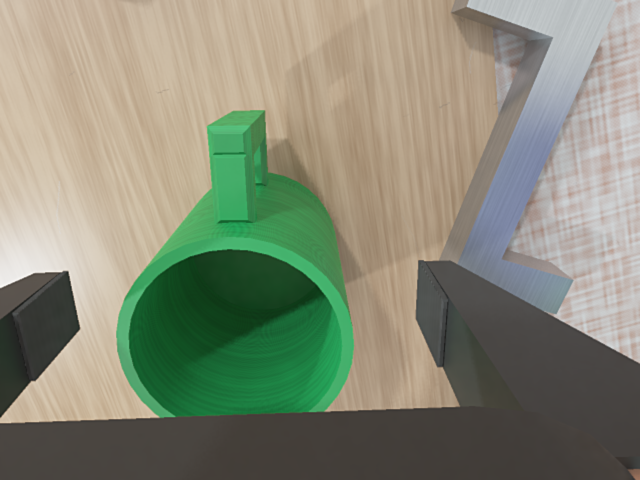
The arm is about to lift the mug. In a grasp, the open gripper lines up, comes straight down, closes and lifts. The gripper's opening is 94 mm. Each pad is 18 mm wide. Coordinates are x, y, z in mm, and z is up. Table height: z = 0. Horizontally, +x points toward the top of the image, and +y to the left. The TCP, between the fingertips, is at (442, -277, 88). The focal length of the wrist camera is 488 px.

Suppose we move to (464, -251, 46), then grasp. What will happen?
It's held firmly, and lifts cleanly.

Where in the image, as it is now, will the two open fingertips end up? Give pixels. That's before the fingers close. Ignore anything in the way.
(42, 187) and (318, 180)
